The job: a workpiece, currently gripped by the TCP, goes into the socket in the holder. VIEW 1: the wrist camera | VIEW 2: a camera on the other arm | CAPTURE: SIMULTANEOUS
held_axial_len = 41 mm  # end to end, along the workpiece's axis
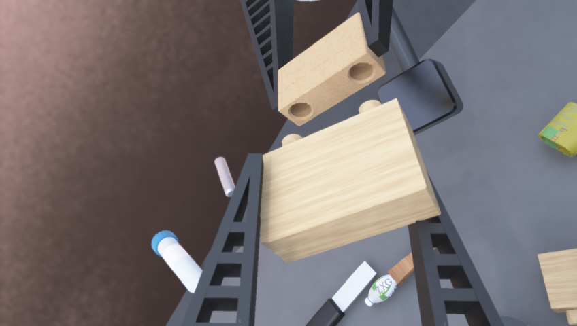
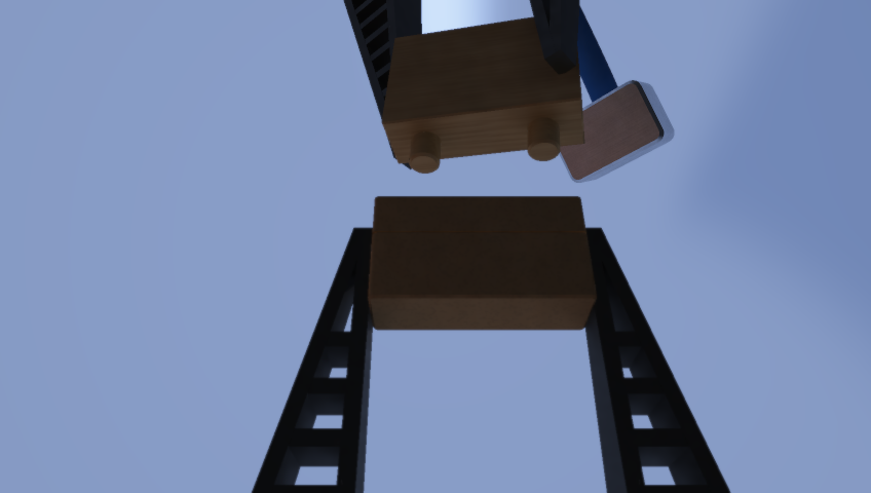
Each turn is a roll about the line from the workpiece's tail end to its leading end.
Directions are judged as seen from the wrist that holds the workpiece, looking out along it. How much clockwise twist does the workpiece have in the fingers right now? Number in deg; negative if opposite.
-28

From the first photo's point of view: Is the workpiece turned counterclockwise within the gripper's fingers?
Yes
